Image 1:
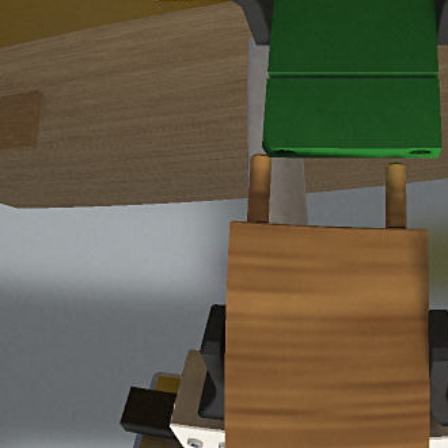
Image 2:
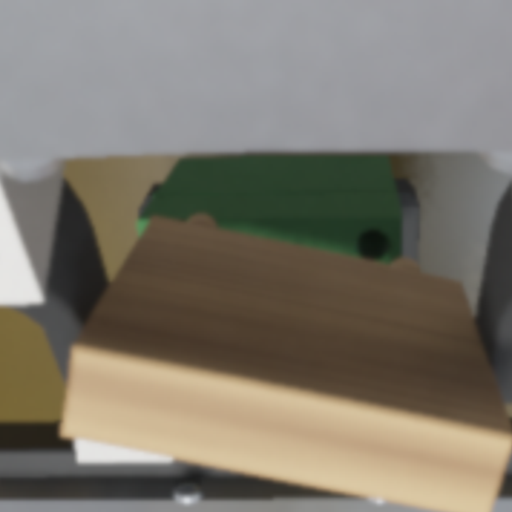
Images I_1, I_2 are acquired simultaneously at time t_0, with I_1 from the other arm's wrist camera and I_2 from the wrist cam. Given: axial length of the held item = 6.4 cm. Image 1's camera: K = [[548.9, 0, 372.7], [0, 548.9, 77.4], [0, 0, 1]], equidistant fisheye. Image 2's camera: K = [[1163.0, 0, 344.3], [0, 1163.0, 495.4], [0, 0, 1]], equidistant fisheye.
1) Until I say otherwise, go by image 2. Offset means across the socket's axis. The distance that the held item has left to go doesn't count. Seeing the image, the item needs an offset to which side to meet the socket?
The left

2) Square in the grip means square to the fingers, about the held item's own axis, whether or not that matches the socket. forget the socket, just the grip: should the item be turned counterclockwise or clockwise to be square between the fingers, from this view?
counterclockwise

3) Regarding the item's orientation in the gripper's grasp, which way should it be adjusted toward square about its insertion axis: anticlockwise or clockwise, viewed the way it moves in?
Anticlockwise

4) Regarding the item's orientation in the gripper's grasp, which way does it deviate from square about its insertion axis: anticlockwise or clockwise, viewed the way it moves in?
Clockwise

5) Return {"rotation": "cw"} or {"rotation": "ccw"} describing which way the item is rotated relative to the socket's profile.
{"rotation": "cw"}

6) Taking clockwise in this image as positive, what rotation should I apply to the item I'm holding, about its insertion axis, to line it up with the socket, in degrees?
-13.0°

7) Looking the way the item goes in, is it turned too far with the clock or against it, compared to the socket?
With it
